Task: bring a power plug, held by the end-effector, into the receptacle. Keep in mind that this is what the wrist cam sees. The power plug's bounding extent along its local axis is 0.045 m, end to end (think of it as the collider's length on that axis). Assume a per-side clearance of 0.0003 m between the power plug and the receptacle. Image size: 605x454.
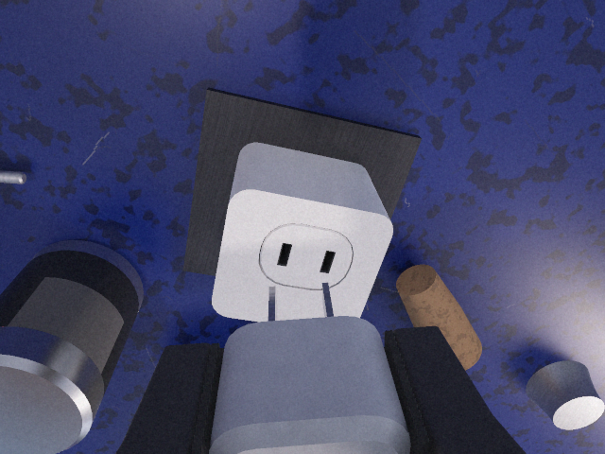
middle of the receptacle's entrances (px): (306, 258)
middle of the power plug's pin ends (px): (299, 294)
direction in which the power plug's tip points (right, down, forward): [-0.05, -0.48, 0.88]
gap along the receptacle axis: 19.2 mm
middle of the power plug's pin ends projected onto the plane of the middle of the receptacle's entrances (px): (296, 251)
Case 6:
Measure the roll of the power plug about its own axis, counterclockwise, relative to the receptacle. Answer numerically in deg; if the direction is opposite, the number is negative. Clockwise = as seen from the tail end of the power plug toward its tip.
17
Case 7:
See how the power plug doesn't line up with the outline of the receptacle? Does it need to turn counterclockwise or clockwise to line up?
clockwise
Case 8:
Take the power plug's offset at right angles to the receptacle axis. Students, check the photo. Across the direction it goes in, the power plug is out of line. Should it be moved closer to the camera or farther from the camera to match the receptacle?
Farther
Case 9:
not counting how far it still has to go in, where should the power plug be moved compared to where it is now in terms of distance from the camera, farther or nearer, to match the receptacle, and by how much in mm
farther, 2.8 mm
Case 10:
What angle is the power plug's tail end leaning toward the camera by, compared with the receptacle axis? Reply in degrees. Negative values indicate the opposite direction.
1
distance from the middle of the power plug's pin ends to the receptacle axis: 3.9 mm
